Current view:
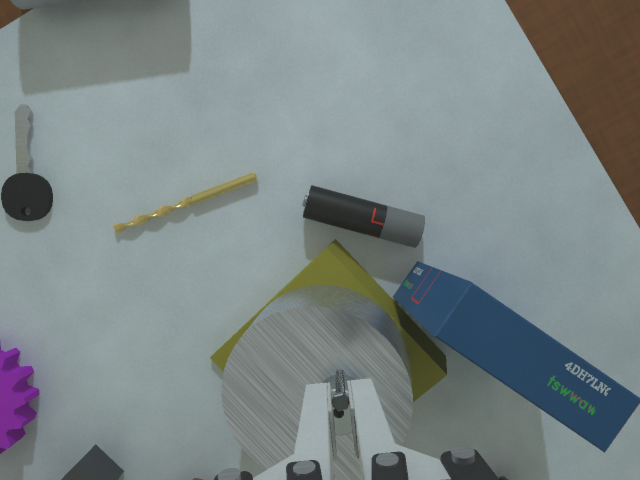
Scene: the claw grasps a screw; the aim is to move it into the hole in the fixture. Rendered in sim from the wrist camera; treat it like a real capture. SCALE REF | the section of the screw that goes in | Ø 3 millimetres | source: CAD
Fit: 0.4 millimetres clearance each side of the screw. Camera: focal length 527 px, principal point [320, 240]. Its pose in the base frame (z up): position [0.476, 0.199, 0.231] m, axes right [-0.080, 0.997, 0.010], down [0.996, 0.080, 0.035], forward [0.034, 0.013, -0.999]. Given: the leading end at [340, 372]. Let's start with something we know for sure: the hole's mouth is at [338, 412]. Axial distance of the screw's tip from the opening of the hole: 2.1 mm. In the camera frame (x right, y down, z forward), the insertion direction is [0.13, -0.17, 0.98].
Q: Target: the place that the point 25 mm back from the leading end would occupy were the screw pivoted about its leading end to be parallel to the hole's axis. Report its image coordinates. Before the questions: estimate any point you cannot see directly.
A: [331, 409]
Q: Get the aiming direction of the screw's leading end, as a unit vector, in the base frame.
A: [-0.03, 0.04, -1.00]
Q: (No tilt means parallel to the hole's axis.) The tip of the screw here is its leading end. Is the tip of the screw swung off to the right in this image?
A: No.
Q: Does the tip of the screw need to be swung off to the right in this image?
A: Yes.
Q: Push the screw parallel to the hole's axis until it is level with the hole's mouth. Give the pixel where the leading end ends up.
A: [340, 370]
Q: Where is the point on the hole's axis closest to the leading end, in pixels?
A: [337, 415]
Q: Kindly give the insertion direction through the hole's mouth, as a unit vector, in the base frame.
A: [-0.14, 0.13, -0.98]
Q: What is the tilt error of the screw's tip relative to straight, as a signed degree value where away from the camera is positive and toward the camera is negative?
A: +7.2°
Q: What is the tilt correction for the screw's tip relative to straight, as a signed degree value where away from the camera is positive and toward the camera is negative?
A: -7.2°
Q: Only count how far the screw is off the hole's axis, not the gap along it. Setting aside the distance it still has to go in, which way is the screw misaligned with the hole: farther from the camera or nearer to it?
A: Nearer
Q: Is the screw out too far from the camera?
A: No
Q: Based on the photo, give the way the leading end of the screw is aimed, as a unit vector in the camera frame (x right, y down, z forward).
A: [0.03, -0.06, 1.00]
